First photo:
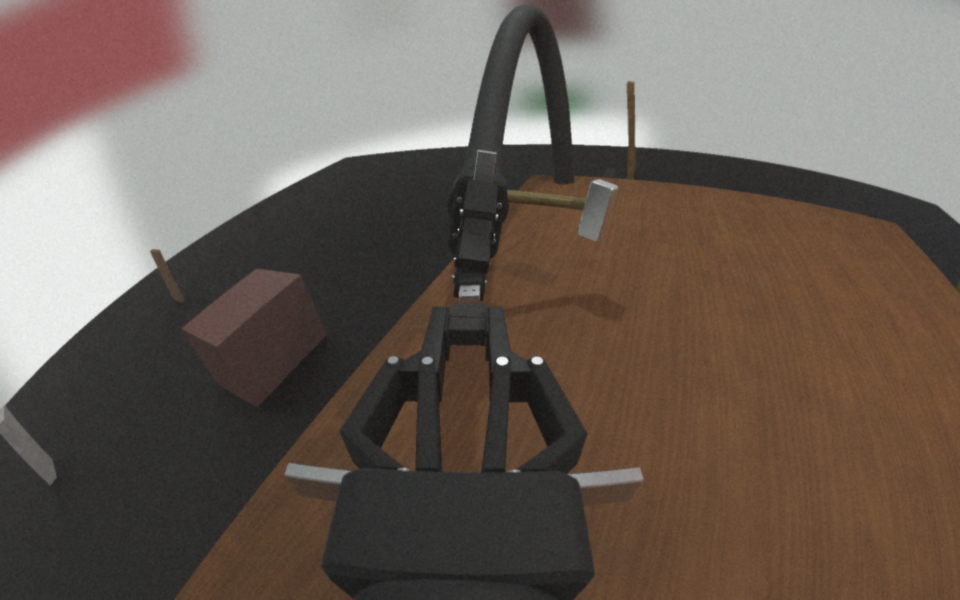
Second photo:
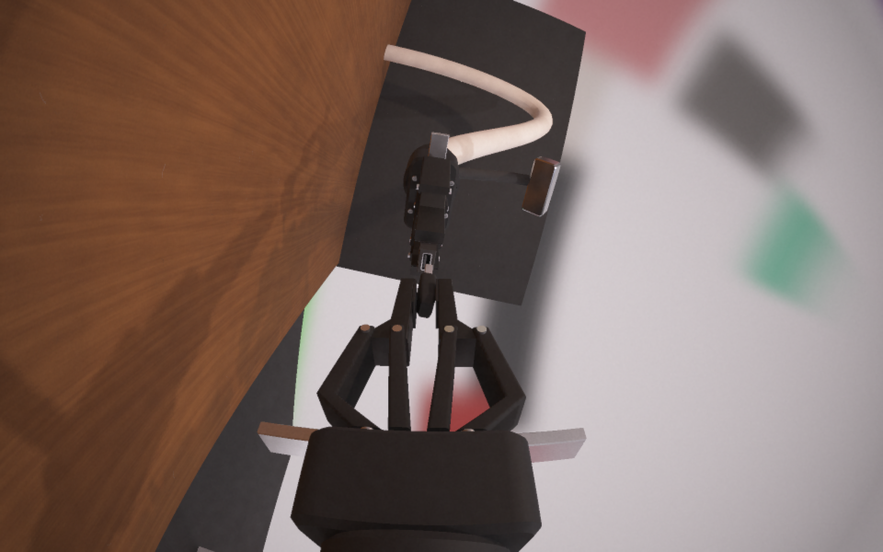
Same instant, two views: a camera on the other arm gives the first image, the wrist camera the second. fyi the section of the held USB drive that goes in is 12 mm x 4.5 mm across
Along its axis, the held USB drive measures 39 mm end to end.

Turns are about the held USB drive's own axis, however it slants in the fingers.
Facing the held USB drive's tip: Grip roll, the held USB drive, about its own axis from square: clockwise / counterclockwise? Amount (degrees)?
12 degrees counterclockwise

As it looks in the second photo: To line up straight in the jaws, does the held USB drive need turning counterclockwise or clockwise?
Counterclockwise

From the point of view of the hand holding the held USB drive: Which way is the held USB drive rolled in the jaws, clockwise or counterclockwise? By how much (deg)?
12 degrees clockwise

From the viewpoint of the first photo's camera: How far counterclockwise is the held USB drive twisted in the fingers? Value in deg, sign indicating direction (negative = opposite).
12
